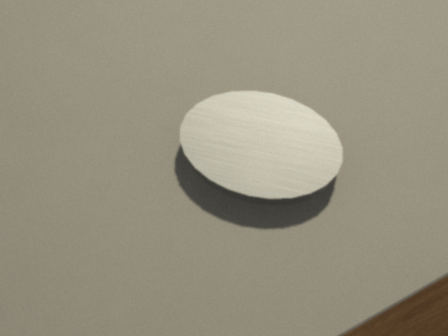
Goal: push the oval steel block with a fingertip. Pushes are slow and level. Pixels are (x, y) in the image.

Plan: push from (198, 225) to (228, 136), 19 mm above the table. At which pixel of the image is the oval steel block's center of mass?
(260, 148)

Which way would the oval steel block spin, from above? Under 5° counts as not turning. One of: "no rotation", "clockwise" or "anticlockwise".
clockwise
